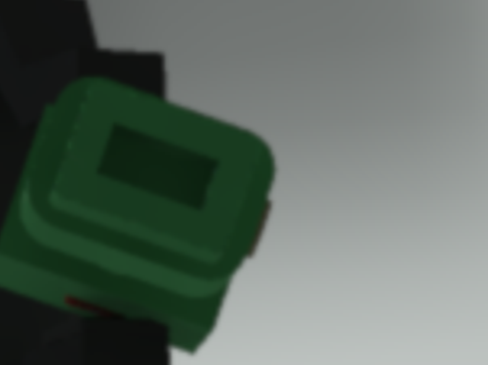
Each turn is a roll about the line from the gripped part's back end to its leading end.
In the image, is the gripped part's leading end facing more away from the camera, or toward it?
Toward
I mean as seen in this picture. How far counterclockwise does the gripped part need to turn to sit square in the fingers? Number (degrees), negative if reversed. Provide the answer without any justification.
20
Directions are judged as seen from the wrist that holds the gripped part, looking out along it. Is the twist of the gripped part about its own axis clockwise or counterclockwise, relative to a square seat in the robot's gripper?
Counterclockwise
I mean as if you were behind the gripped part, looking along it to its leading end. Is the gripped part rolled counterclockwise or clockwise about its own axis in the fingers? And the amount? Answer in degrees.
20° counterclockwise
